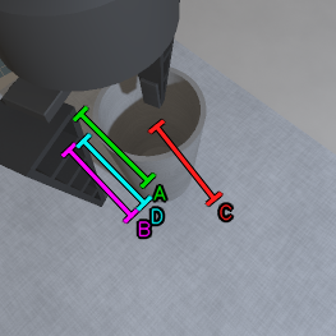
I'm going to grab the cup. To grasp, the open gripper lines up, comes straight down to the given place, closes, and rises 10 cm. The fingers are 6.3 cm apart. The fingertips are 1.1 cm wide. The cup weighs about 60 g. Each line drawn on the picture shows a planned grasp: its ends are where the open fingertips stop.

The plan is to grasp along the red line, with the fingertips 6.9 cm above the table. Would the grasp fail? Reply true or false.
false
